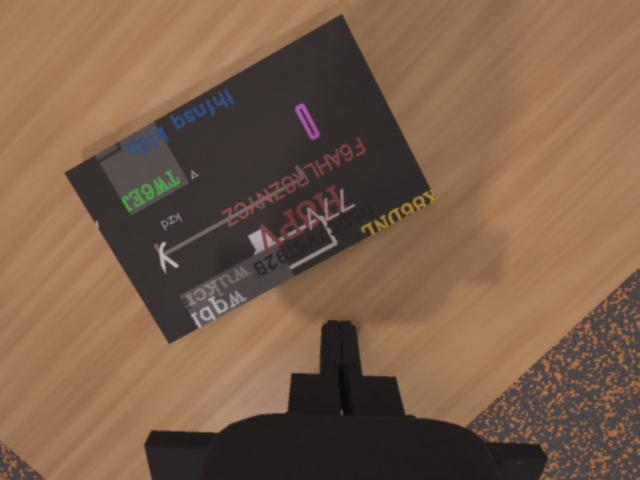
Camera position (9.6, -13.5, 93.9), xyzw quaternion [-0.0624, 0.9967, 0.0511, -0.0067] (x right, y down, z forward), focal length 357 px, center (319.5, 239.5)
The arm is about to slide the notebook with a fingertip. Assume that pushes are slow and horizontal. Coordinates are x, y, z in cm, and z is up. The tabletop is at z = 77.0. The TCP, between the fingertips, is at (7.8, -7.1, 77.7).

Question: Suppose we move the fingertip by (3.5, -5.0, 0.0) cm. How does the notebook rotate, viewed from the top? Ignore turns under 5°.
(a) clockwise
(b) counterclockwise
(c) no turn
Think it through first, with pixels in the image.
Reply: The push goes from (337, 342) to (275, 228).
In the image, it goes mostly up.
The center of mass is at (254, 187).
The push's line passes through the center of mass.
Pushing up, through the center of mass, slides it with almost no turn.
Answer: c

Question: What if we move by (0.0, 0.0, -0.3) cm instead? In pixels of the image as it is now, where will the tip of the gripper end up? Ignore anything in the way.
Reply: (337, 340)

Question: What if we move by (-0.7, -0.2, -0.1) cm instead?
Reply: (353, 340)
